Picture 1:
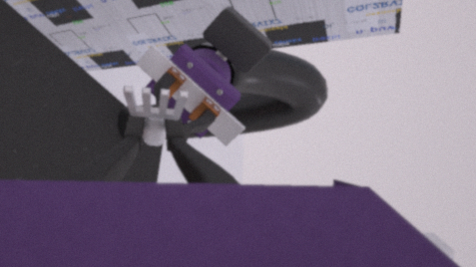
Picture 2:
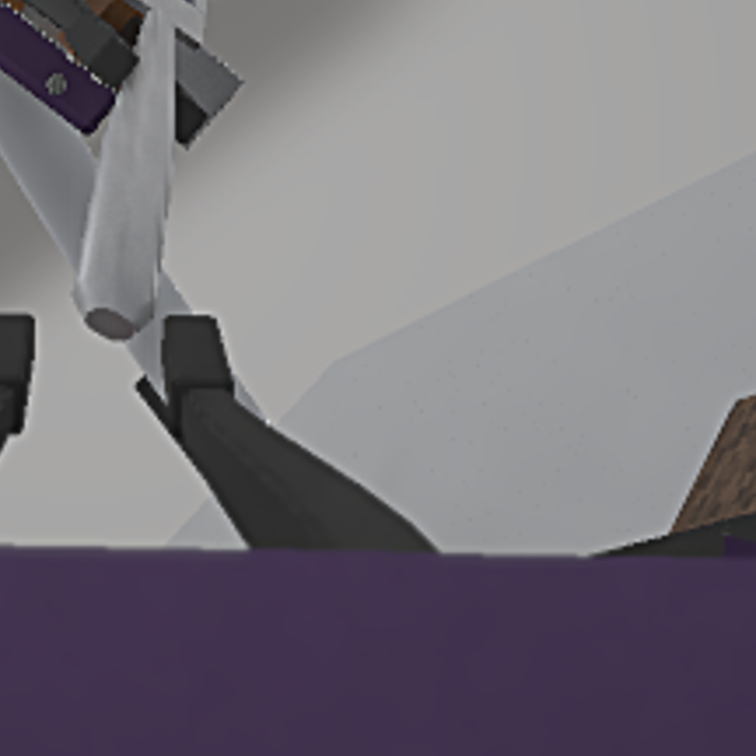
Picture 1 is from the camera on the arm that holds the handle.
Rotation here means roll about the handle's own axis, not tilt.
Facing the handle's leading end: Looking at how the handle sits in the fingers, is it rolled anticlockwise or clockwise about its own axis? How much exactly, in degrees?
anticlockwise, 5°
